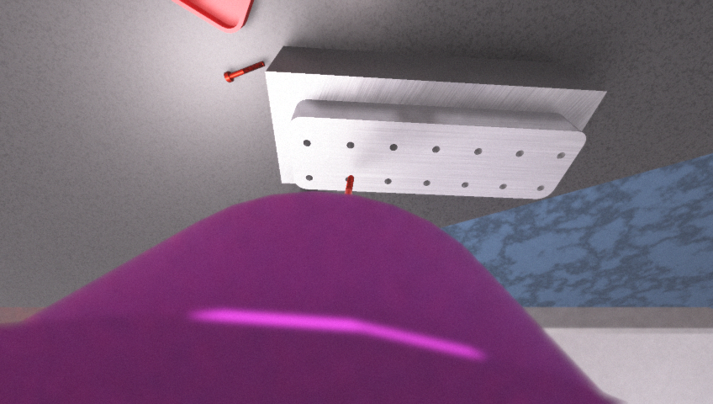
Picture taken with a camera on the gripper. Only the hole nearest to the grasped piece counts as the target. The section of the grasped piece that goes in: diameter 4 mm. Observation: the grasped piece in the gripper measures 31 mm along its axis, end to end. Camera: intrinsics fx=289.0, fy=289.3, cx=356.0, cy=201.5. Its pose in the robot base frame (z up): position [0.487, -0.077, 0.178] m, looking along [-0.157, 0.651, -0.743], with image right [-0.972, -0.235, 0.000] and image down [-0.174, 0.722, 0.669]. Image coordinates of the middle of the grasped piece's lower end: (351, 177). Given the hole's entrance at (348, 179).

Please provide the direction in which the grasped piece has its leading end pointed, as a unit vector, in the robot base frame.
[-0.11, 0.16, -0.98]
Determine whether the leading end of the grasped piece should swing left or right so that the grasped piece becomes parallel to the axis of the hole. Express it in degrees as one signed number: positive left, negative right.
4
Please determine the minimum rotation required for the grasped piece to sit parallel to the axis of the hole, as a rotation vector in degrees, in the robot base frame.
[-9, -6, 0]
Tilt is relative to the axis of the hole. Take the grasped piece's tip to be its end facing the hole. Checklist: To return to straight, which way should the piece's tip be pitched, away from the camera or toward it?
The tip should be pitched 10° toward the camera.
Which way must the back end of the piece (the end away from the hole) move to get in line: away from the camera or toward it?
Away from the camera
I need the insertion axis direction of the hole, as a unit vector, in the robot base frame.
[0.00, 0.00, -1.00]
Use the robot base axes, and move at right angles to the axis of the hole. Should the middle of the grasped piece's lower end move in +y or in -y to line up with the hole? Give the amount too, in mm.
8.8 mm +y
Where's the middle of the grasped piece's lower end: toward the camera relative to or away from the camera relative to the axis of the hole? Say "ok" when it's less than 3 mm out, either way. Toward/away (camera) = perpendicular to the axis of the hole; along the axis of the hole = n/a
Toward
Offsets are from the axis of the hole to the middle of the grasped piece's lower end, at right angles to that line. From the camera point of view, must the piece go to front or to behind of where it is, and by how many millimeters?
To behind, 8.7 mm
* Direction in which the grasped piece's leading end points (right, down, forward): [0.07, -0.52, 0.85]
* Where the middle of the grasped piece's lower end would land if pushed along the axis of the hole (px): (351, 168)
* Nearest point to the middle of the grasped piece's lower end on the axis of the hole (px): (348, 188)
